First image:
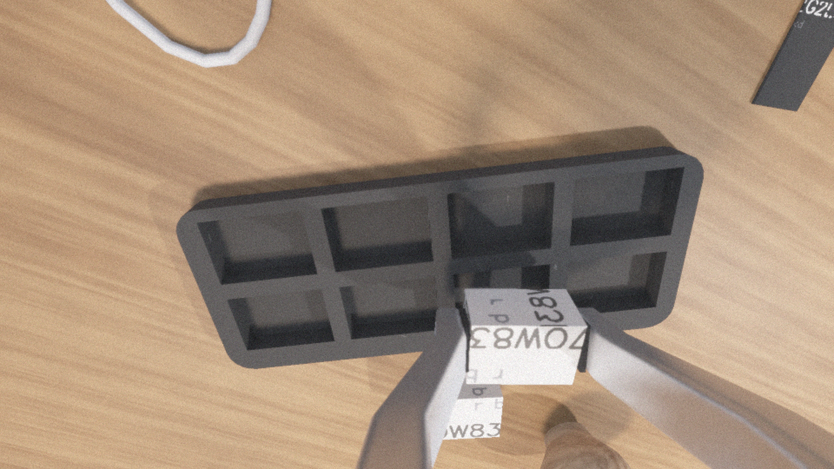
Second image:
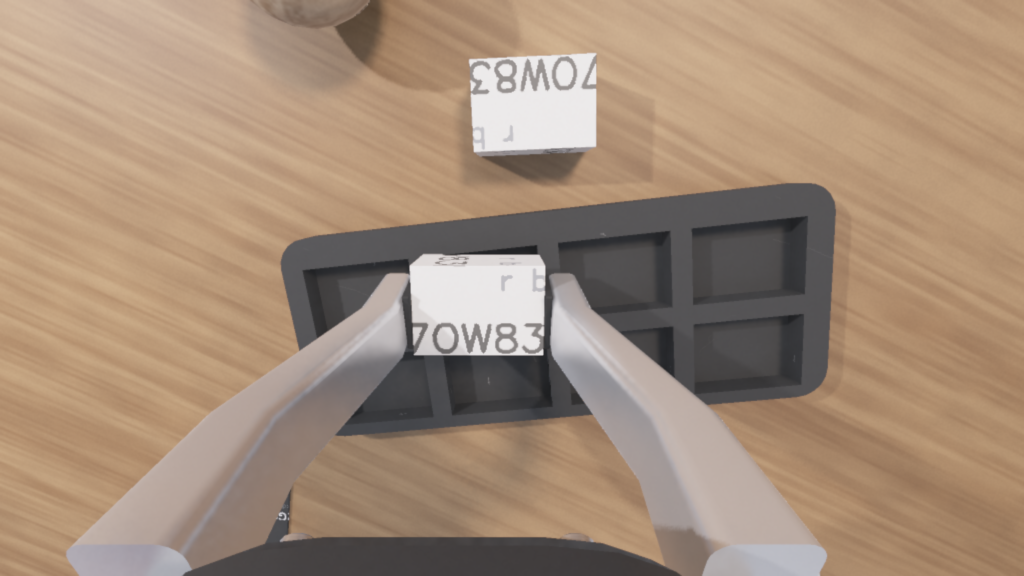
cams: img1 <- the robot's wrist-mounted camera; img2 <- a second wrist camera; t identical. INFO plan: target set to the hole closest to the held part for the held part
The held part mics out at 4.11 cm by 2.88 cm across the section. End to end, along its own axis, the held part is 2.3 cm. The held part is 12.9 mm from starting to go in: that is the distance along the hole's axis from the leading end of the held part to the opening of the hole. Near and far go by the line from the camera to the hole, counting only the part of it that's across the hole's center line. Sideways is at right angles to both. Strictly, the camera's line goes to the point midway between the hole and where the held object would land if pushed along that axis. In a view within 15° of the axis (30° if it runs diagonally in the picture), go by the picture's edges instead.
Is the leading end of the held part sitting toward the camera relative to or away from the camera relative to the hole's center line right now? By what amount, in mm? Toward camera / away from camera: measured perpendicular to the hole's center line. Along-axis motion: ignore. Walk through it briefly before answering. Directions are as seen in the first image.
The first image: leading end at x=511, y=317, hole at x=501, y=297
The second image: leading end at x=481, y=294, hole at x=487, y=288
Let g be the gap along the axis, d the offset away from the first image's camera, and s the offset to the right in the first image
s ≈ 0.7 mm
In the first image it looks 8.9 mm out along the axis: 0.62 g + 0.79 d = 8.9
In the second image it looks 2.5 mm out along the axis: 0.23 g - 0.75 d + 0.62 s = 2.5
Solving: g = 12.8 mm, d = 1.2 mm
Answer: 1.2 mm away
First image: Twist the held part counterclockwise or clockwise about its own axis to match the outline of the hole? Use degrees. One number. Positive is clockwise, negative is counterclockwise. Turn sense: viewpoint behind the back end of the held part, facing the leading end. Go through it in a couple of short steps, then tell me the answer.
Across its leading end, its midline runs from x=462, y=316 to x=559, y=317
Matched to the hole, that would run from x=462, y=321 to x=560, y=312
So it's rolled about 7° clockwise
Answer: -7
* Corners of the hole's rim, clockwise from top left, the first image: x=452, y=274, x=550, y=264, x=547, y=318, x=457, y=328
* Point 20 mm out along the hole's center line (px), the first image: x=512, y=326
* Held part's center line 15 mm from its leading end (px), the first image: x=519, y=341
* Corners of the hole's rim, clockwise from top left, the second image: x=428, y=256, x=537, y=244, x=544, y=319, x=439, y=330
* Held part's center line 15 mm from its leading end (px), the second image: x=479, y=304
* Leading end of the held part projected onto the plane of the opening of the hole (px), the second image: x=484, y=286
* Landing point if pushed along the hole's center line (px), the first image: x=504, y=299
